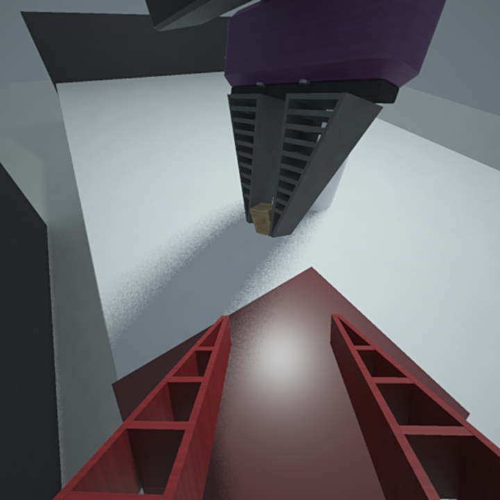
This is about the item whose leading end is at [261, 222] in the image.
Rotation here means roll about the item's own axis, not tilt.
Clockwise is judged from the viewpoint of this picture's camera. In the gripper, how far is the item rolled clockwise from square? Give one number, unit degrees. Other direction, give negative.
-12.5
